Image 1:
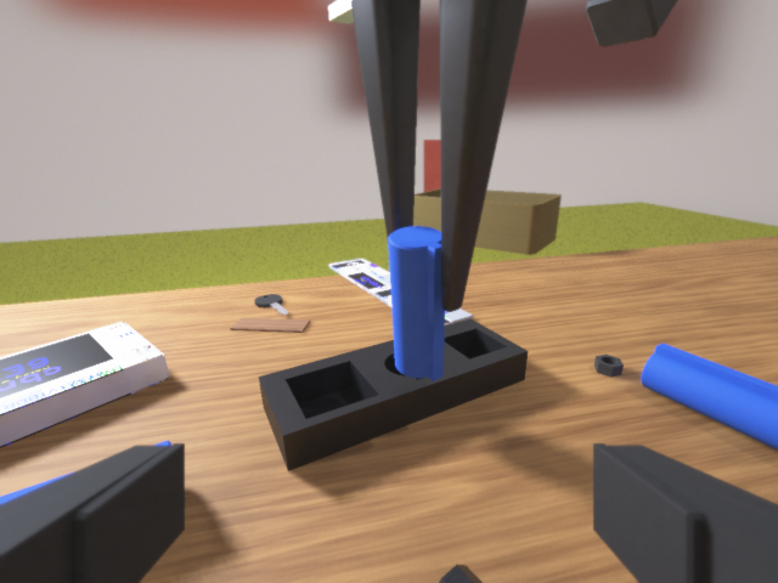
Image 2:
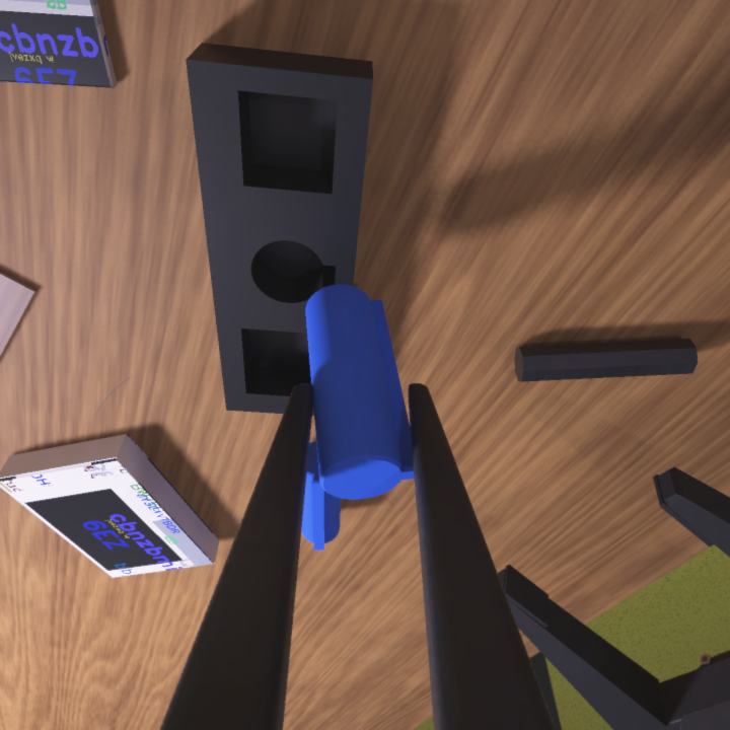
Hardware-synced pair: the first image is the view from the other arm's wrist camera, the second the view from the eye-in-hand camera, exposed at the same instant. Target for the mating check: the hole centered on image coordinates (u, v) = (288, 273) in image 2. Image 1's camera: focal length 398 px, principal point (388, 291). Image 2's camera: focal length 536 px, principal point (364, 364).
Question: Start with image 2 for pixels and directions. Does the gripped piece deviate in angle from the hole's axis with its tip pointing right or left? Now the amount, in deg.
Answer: 8° left
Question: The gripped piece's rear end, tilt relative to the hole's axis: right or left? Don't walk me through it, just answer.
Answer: Right
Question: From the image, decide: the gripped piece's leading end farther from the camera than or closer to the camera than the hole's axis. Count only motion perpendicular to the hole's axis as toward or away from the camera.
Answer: Farther
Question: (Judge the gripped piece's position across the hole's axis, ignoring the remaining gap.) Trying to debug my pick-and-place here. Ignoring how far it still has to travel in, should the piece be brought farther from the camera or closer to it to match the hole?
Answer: Closer
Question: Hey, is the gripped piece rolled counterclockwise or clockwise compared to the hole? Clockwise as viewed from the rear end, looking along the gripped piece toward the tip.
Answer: Counterclockwise
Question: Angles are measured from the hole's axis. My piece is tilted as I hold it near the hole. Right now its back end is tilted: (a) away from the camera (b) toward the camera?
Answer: a
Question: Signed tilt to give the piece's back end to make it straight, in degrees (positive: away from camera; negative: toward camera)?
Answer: -6°
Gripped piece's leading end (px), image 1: (418, 363)
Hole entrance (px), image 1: (408, 362)
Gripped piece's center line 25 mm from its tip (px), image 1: (417, 319)
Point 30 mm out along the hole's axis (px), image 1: (407, 310)
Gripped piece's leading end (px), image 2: (338, 307)
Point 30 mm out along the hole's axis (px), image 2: (277, 328)
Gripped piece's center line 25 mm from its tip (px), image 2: (346, 364)
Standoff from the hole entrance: 11 mm
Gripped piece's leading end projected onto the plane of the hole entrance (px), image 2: (339, 289)
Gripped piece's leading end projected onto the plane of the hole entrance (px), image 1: (418, 382)
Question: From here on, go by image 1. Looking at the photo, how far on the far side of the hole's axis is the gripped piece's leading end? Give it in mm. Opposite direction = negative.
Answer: -18
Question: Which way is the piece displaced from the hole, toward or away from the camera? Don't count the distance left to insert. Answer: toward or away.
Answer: toward
